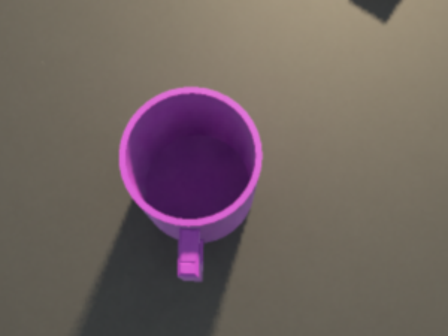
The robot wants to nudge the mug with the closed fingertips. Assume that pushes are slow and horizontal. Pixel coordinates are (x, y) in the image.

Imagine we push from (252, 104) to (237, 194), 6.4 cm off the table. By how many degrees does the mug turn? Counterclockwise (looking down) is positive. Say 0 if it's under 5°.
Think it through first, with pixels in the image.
In the image, it goes mostly down.
The center of mass is at (195, 183). Projected to the push's height, it's at (193, 176).
The push's line passes right of the center of mass.
Pushing down, right of the center of mass, turns it clockwise.
Answer: -37
